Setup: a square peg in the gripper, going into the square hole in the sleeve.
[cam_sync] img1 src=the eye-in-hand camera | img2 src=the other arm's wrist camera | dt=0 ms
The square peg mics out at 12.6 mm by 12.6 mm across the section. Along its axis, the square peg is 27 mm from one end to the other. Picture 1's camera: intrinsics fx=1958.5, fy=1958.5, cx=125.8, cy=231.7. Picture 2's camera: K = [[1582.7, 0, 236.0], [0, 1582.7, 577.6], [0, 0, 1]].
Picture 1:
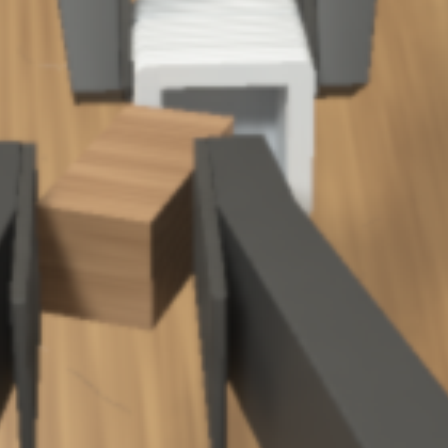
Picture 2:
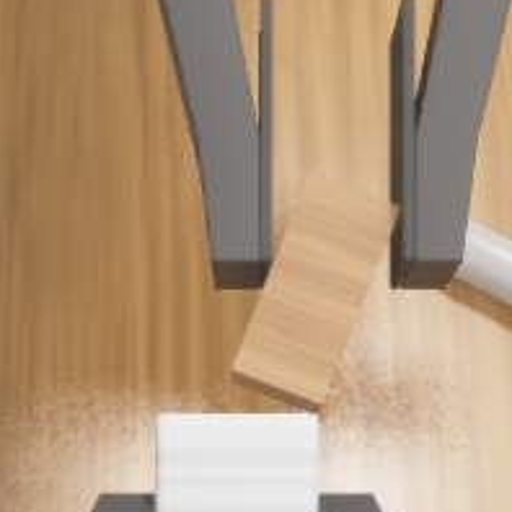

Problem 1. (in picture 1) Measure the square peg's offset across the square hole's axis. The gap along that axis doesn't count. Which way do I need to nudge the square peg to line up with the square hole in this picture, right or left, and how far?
Right, 5.2 mm
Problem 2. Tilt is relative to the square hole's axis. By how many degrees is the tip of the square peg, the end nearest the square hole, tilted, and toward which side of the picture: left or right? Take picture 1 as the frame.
21.4° to the right
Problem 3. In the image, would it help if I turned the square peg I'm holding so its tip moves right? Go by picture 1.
No
